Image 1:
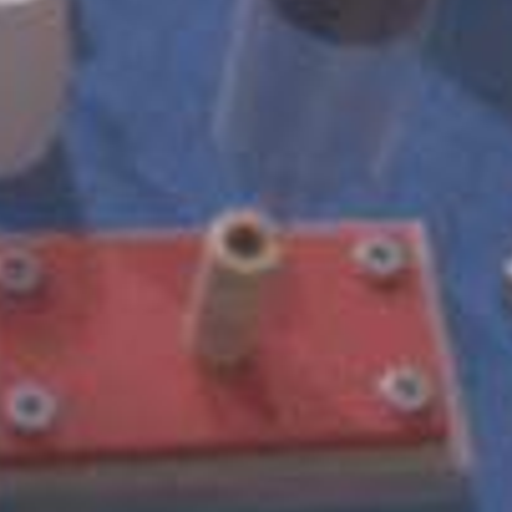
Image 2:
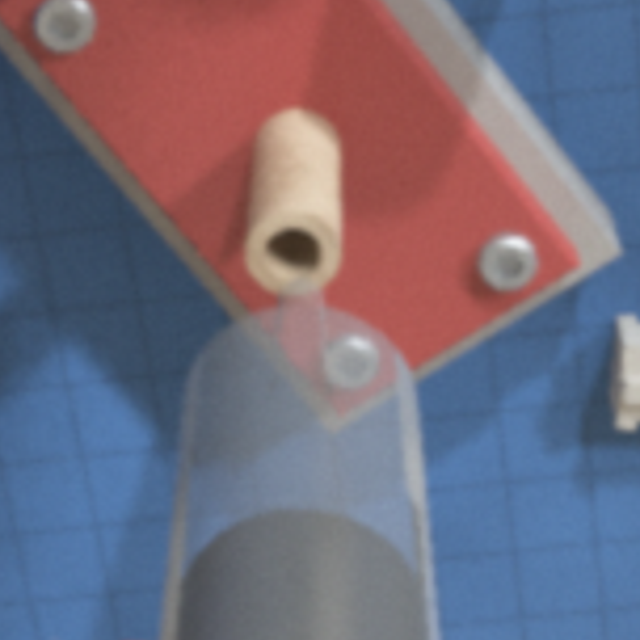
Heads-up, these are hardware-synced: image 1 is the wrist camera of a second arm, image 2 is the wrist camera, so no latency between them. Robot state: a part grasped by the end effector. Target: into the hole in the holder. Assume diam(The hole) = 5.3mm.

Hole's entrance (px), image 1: (245, 240)
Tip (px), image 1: (273, 233)
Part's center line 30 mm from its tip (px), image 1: (318, 72)
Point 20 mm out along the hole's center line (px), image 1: (274, 140)
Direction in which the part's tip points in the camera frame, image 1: [-0.05, 0.58, 0.81]
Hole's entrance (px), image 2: (293, 253)
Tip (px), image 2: (300, 298)
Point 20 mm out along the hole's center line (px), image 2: (288, 372)
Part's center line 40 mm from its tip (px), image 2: (299, 571)
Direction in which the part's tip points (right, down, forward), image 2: [0.00, -0.34, 0.94]
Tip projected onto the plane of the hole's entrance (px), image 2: (301, 281)
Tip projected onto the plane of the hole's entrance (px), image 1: (269, 247)
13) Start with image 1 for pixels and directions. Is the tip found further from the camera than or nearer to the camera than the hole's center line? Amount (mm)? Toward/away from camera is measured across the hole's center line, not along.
0.0 mm
